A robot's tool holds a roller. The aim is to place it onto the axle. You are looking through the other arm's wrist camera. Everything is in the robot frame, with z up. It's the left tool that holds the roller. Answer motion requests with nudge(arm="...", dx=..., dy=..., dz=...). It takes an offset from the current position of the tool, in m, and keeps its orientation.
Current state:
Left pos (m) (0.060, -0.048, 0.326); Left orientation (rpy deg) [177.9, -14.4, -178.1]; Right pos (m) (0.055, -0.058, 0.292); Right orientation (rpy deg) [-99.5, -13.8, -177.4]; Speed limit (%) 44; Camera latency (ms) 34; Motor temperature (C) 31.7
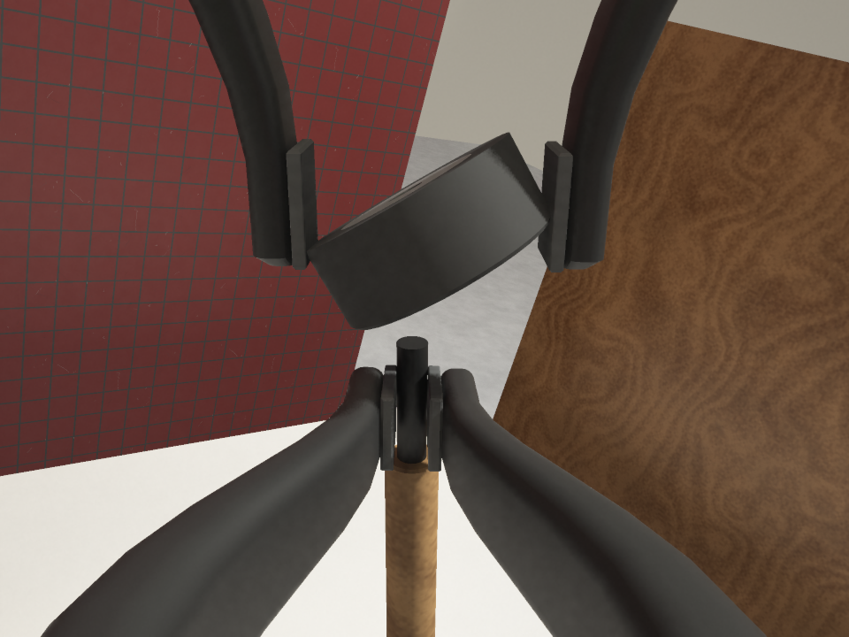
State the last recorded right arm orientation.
[-99.5, -13.8, -177.4]
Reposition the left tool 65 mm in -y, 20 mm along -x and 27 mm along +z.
nudge(arm="left", dx=-0.020, dy=-0.065, dz=0.027)
